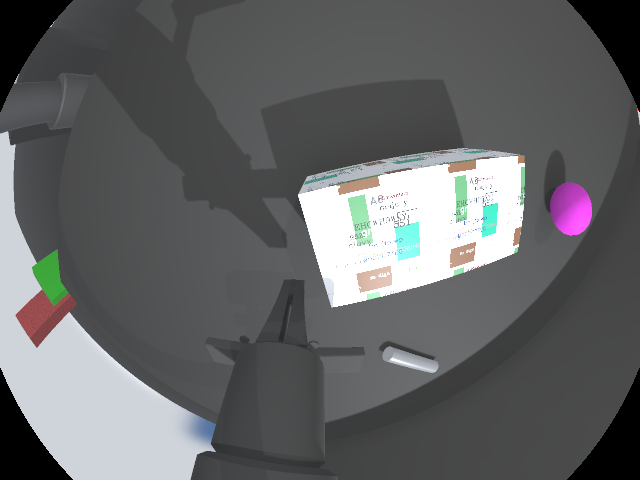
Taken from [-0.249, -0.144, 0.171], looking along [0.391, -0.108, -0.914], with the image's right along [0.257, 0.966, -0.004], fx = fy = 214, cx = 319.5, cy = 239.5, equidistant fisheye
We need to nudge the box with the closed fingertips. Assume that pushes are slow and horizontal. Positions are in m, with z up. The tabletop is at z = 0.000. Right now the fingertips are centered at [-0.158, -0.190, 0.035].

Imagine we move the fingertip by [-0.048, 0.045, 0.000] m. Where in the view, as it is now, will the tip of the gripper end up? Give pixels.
[336, 215]

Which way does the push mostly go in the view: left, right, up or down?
up

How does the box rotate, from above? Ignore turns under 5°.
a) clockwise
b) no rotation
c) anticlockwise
a

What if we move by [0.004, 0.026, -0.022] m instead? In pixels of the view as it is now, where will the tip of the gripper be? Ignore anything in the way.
[327, 268]

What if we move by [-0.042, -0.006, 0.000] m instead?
[268, 240]
